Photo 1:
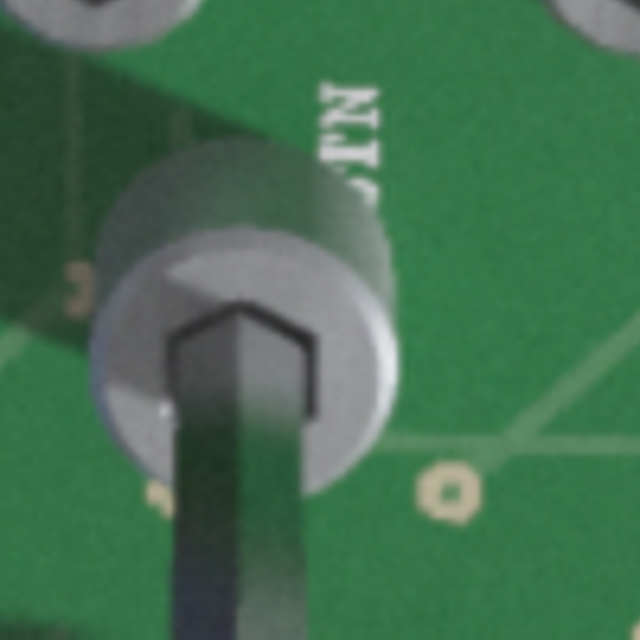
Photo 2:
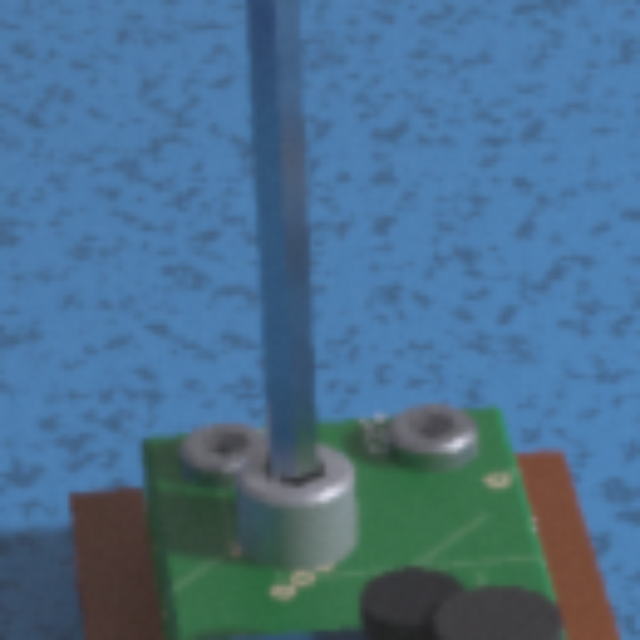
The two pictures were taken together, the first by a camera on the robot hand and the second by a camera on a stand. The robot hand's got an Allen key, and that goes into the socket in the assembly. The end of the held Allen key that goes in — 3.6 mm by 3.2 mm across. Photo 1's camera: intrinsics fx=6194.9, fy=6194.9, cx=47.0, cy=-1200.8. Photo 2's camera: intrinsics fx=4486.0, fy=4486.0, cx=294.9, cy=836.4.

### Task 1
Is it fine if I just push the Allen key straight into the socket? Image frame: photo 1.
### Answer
Yes. It's lined up and straight, so slide it straight in.
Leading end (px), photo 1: [239, 375]
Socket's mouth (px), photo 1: [242, 376]
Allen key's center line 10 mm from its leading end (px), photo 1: [238, 583]
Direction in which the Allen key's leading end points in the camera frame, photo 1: [0.03, -0.24, 0.97]
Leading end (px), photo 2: [293, 466]
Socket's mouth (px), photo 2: [294, 469]
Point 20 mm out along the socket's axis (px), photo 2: [282, 193]
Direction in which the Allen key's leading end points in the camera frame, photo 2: [0.04, 0.81, 0.58]
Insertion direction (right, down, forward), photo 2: [0.04, 0.81, 0.58]
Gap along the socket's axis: 0.2 mm
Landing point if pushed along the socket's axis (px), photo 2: [293, 468]
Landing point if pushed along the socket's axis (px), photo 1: [239, 373]
